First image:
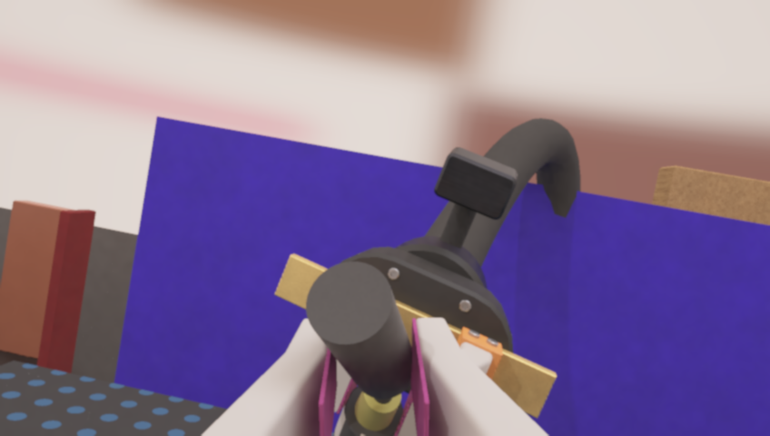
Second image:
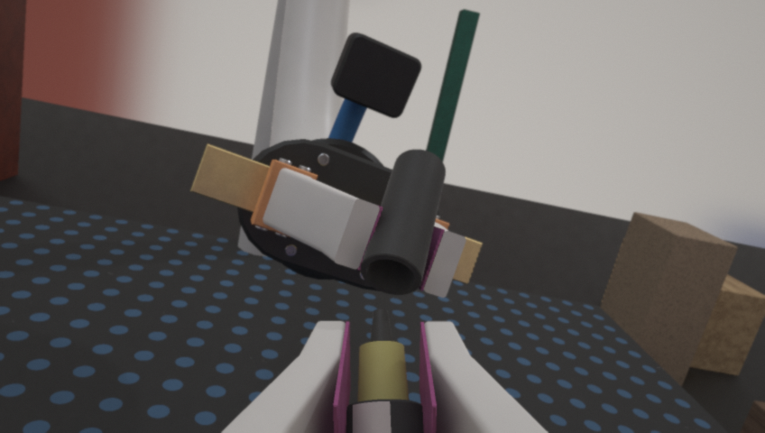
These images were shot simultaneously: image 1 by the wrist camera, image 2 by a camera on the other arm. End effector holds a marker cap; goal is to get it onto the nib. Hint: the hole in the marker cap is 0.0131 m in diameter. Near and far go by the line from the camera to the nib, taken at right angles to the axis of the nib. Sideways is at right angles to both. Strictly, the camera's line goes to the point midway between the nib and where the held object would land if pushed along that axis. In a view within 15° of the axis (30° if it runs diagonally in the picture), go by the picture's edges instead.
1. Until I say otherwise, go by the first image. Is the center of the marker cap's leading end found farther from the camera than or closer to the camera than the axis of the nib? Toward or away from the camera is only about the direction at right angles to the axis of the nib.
Closer

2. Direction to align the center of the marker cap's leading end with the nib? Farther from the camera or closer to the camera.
Farther

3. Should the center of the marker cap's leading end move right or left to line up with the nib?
Right

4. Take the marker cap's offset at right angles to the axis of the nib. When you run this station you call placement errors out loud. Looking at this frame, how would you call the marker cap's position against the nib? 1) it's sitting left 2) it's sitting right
1

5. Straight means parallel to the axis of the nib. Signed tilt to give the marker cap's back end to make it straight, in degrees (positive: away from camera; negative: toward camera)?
+16°

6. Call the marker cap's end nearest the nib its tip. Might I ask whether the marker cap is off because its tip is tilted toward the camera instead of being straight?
No

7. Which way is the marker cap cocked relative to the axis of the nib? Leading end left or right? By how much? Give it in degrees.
Right, 14 deg

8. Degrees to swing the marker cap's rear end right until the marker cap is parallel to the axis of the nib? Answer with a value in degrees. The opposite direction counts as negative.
14
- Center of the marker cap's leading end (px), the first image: (384, 366)
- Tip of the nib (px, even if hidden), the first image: (389, 381)
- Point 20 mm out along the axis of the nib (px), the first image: (405, 349)
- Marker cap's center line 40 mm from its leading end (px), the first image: (353, 309)
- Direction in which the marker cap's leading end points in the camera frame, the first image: [0.15, 0.51, 0.84]
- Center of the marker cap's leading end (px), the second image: (390, 275)
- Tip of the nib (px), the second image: (380, 311)
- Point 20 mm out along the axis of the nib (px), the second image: (378, 241)
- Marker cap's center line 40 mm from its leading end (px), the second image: (417, 178)
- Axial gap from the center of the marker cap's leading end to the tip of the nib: 10 mm
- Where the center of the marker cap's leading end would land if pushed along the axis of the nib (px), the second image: (392, 313)
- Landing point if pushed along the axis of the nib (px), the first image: (376, 381)

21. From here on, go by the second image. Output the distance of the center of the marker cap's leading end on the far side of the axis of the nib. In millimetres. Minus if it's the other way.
2
